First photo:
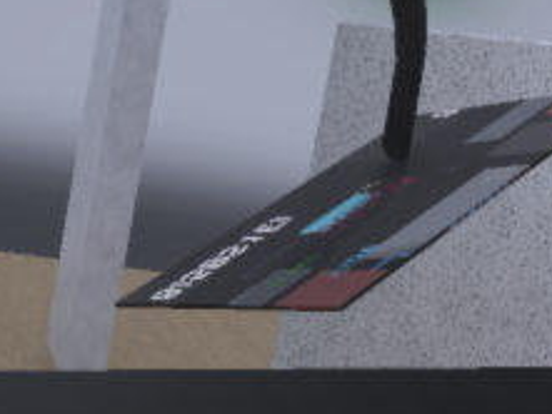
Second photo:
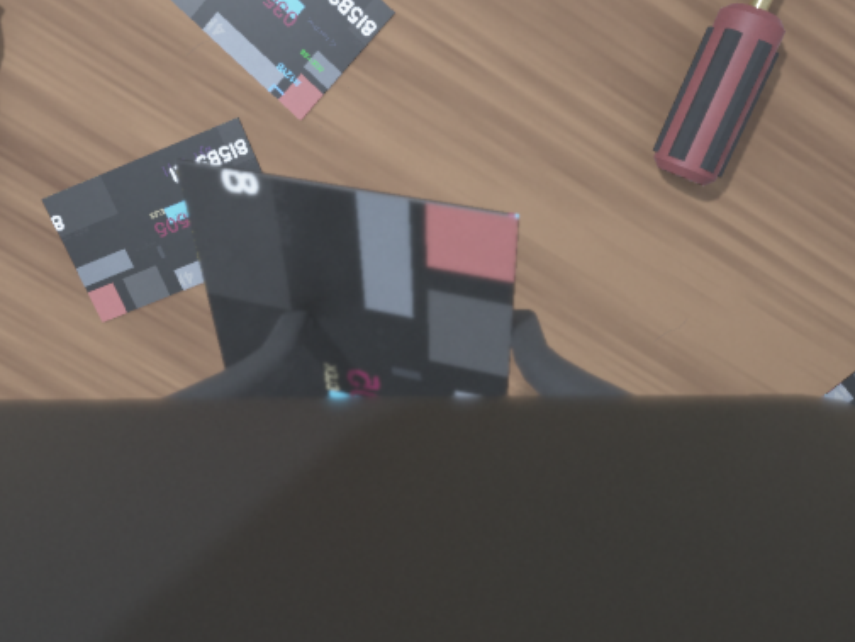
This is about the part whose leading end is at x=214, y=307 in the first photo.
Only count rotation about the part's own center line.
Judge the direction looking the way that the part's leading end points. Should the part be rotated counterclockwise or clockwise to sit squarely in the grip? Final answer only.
Counterclockwise

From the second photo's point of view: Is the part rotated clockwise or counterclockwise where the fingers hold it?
Clockwise

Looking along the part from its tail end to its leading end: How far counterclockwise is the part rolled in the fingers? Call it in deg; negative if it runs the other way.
-18
